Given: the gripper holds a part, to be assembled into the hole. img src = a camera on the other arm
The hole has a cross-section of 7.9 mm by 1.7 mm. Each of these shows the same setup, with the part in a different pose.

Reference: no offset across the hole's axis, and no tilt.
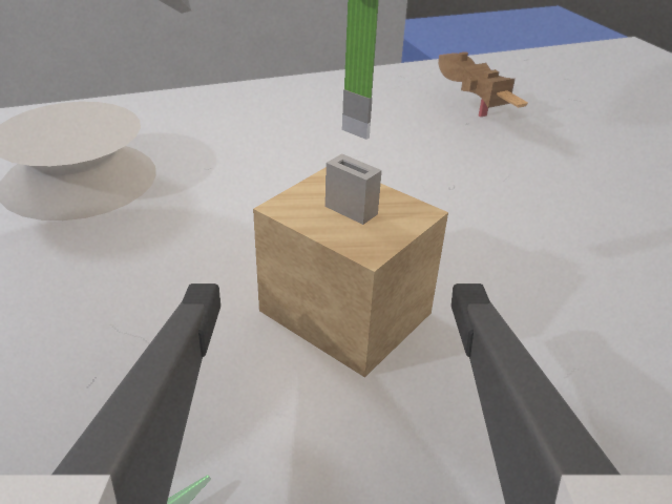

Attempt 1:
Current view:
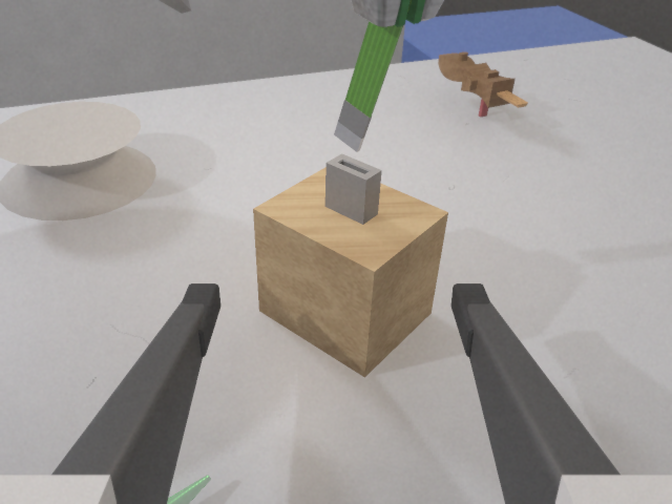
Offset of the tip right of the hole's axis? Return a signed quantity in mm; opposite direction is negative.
-1.9

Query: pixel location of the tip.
(346, 142)

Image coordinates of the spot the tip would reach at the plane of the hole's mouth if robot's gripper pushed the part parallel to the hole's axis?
(345, 169)

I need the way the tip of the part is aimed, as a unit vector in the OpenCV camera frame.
[-0.24, 0.64, 0.73]

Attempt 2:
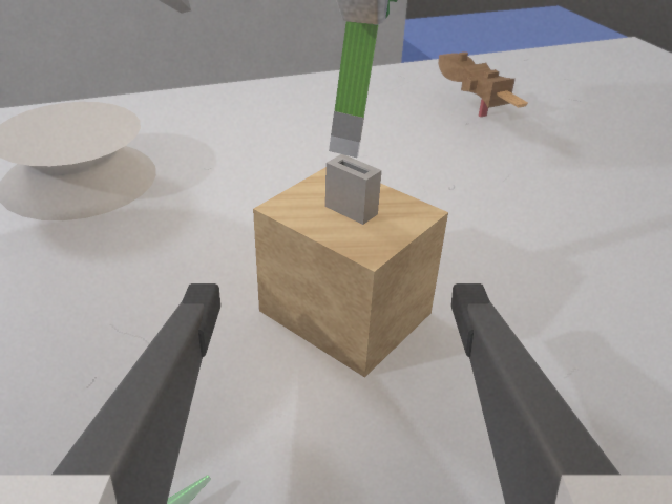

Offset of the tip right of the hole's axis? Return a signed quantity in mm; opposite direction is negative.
-2.7

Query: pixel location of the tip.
(343, 153)

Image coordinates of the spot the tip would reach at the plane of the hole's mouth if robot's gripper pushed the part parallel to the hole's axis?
(343, 160)

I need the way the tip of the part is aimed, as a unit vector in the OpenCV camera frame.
[-0.13, 0.87, 0.48]

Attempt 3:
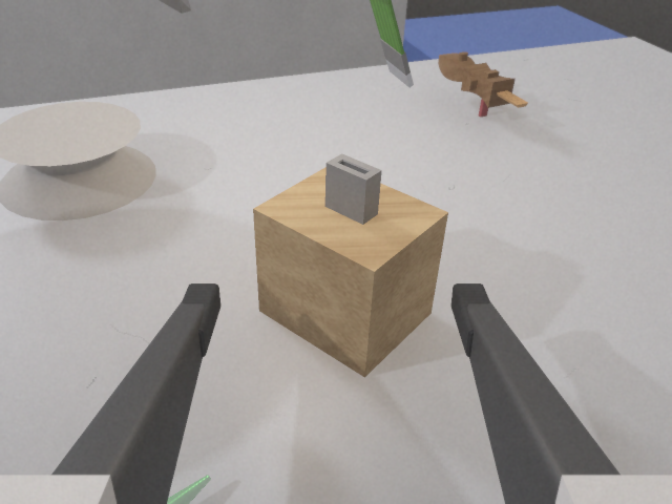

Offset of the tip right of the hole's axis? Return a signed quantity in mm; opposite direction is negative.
+9.5

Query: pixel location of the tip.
(401, 78)

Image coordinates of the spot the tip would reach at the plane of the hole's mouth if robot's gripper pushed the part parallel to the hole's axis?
(392, 165)

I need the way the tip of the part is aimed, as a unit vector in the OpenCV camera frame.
[0.28, 0.44, 0.86]

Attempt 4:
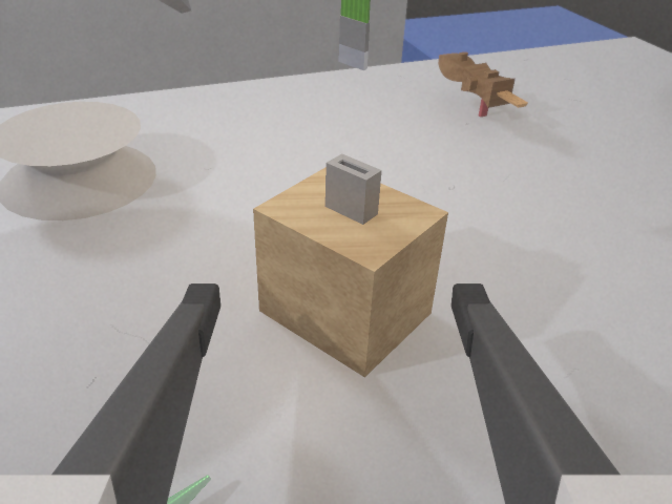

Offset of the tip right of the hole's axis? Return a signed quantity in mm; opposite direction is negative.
-1.4

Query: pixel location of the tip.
(352, 65)

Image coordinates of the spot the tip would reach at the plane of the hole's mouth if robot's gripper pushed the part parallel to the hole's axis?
(347, 164)

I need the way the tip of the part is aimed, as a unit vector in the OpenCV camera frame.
[-0.03, 0.79, 0.61]

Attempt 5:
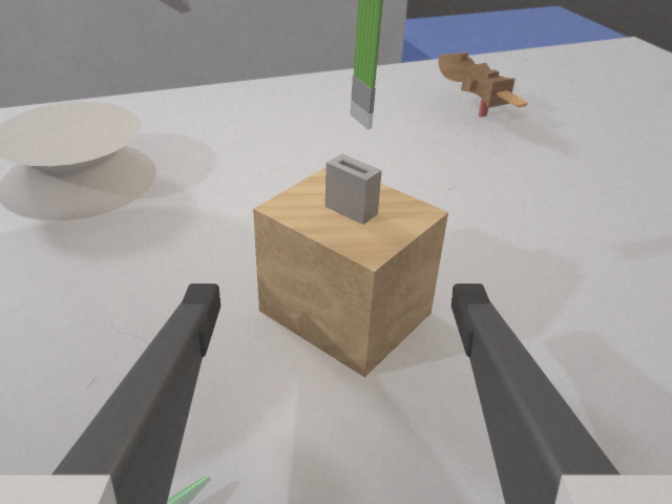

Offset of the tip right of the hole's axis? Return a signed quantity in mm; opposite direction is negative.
+1.1

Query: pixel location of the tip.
(360, 121)

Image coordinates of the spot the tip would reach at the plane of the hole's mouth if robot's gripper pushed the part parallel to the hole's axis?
(357, 170)

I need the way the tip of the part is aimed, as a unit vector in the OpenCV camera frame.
[-0.04, 0.72, 0.69]

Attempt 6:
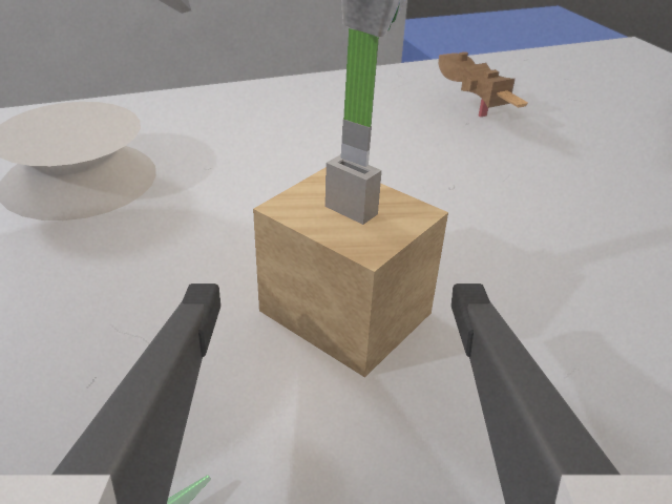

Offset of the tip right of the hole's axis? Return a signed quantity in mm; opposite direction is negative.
+0.1

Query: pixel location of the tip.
(354, 161)

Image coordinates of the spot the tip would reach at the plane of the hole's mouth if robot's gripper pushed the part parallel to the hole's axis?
(354, 166)

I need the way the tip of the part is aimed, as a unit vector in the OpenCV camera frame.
[-0.05, 0.83, 0.56]
